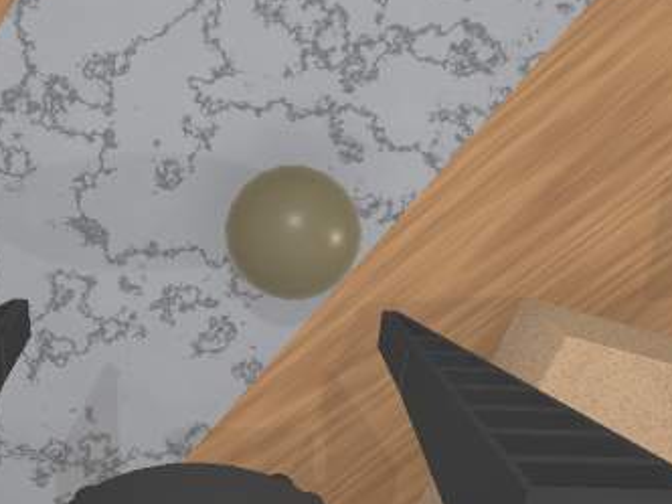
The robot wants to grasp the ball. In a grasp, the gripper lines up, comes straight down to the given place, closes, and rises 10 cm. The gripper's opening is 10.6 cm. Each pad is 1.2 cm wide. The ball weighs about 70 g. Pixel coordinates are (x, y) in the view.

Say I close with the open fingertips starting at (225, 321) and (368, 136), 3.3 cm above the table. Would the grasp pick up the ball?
Yes.
